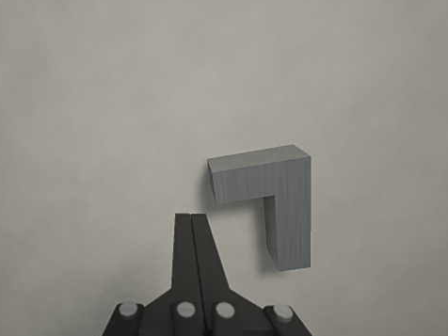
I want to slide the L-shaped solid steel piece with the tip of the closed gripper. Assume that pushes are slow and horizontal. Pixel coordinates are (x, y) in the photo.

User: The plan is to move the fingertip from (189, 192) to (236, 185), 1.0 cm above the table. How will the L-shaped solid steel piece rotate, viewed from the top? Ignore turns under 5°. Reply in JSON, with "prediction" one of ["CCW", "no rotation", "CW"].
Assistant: {"prediction": "CW"}
